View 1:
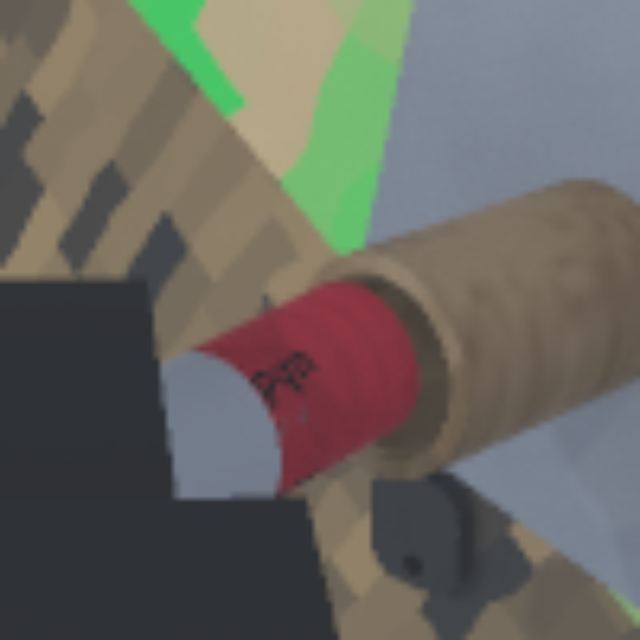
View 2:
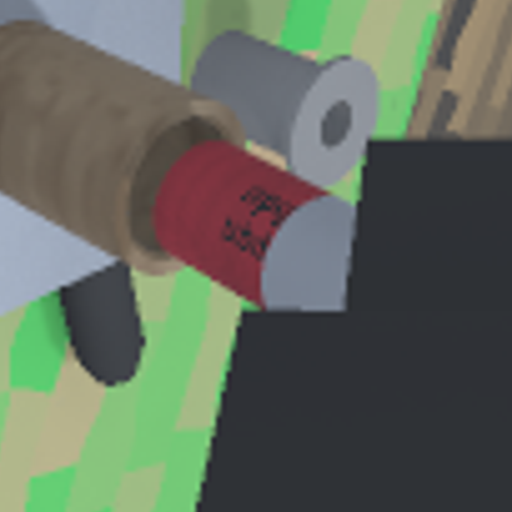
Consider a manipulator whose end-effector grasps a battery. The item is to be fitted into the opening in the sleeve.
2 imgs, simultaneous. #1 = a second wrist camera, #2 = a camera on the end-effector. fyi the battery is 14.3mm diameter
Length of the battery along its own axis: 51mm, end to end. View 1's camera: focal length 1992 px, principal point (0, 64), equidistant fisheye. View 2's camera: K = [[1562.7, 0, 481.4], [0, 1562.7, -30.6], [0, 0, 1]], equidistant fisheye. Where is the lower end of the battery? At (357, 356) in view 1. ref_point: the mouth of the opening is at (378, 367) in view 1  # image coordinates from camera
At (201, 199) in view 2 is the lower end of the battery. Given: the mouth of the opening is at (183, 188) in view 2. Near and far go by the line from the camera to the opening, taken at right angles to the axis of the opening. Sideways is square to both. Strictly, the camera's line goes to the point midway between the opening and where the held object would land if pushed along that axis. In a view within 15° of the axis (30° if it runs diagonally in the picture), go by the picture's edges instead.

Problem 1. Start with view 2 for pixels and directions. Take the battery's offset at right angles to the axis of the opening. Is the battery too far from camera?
Yes
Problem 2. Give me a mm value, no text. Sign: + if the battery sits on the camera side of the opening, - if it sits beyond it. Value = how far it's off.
-2
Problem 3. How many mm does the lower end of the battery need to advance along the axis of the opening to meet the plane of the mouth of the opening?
2 mm
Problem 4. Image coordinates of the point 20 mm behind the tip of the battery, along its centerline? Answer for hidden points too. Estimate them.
(324, 266)
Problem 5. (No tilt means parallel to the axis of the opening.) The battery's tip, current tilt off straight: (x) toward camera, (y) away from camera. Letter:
y
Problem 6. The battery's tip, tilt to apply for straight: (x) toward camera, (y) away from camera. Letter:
x
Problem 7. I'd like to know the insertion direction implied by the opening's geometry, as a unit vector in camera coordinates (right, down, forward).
[-0.81, -0.27, 0.52]
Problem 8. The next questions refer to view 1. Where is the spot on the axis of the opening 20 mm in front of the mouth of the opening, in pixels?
(206, 432)
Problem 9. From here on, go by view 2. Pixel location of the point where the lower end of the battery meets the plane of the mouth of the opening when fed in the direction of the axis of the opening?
(190, 193)
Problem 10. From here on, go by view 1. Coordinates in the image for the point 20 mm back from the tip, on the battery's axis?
(200, 442)
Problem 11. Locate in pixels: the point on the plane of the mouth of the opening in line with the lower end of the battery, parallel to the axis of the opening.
(371, 351)
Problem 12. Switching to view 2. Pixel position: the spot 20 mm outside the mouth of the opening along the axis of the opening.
(319, 254)
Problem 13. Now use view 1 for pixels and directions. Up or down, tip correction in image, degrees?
Down 6°
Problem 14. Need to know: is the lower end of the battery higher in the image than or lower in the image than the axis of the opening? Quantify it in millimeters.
higher, 2 mm
